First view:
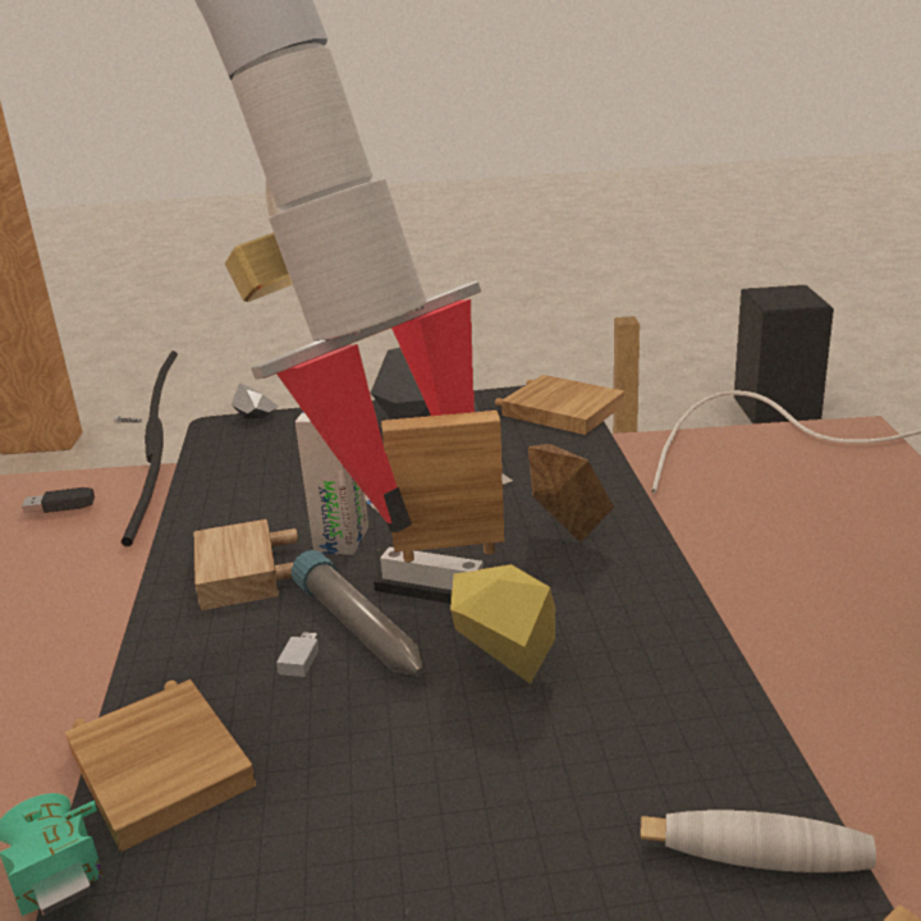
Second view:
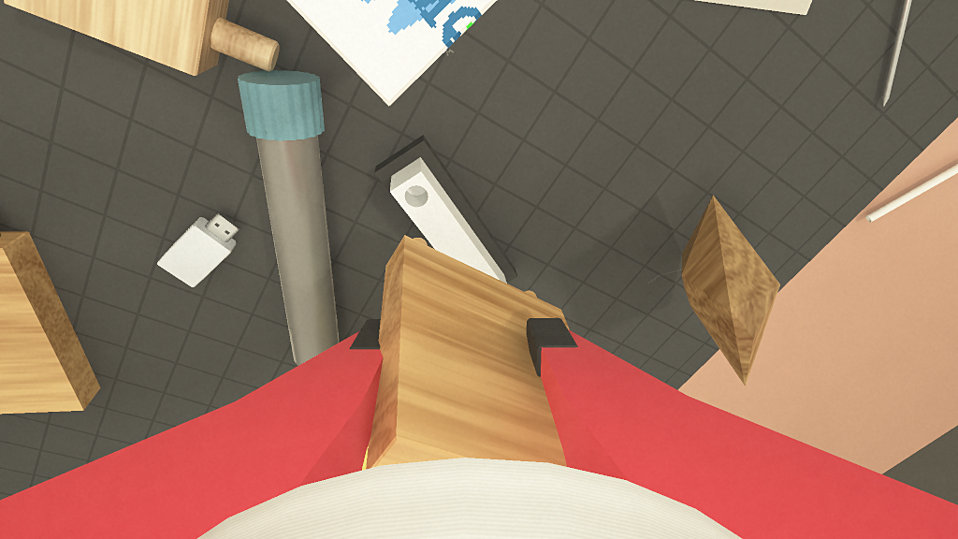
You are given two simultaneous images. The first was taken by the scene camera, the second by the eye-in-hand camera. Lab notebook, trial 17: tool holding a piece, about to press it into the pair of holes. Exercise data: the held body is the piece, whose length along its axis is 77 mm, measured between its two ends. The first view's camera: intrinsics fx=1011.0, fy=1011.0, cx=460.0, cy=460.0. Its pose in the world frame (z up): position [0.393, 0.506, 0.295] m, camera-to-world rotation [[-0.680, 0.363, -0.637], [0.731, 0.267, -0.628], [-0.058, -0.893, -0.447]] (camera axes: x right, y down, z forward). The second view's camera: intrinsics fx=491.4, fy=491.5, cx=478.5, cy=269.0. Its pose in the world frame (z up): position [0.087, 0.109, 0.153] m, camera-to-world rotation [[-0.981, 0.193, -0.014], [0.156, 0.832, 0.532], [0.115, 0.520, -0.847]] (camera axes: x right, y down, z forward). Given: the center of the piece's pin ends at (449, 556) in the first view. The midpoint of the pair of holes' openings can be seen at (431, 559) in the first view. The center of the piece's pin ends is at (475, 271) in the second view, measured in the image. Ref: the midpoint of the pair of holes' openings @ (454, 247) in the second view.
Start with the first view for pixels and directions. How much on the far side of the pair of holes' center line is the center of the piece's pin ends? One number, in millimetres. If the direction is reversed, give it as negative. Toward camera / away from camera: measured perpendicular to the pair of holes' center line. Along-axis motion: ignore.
-2.9

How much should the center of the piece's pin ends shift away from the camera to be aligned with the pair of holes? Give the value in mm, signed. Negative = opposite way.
2.9

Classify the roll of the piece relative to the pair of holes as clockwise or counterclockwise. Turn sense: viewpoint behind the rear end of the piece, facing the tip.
Counterclockwise

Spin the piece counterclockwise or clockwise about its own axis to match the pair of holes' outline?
Clockwise

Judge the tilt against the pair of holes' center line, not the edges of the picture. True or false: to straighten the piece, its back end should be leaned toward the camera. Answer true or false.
false

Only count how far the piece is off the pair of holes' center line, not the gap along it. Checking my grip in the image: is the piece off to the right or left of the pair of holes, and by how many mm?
Right, 9.4 mm

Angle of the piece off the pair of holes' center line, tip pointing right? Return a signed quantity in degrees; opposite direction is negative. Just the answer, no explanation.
0

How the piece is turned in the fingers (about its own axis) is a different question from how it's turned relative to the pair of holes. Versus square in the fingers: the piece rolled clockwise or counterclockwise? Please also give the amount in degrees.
Clockwise, 32°
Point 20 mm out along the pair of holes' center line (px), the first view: (428, 525)
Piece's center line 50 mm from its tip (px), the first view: (443, 470)
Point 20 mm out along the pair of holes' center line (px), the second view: (459, 281)
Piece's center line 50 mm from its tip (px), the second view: (496, 389)
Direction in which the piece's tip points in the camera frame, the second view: [-0.11, -0.54, 0.83]
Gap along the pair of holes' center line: 2.9 mm
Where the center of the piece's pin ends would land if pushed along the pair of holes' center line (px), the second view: (474, 267)
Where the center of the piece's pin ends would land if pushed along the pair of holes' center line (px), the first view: (449, 561)

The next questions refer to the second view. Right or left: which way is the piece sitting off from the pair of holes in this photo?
right

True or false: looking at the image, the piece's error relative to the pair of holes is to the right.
True

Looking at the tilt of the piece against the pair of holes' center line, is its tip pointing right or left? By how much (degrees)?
Right, 1°
